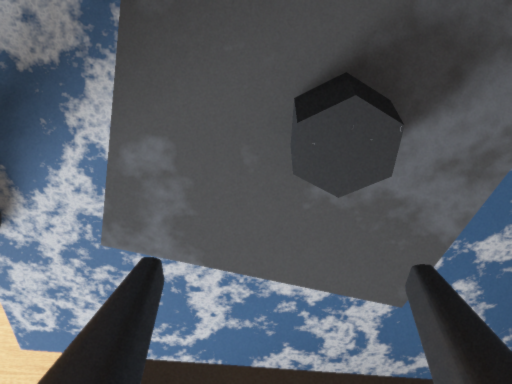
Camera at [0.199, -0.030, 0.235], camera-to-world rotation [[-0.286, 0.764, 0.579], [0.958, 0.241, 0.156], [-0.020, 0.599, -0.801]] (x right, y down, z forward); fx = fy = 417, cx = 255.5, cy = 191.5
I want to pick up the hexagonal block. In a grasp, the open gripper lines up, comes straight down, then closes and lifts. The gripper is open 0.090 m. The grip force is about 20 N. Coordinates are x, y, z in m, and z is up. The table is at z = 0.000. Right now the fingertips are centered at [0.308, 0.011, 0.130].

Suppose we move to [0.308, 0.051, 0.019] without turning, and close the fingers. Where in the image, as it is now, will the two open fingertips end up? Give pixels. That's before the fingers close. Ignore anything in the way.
[265, 145] and [417, 148]

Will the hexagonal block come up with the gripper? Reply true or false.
true

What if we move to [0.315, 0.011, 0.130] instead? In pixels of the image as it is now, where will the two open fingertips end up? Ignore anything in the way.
[159, 283] and [397, 290]

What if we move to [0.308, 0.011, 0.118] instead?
[169, 247] and [399, 253]

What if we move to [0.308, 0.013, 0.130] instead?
[166, 271] and [411, 277]

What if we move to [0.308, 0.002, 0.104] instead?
[153, 218] and [371, 224]
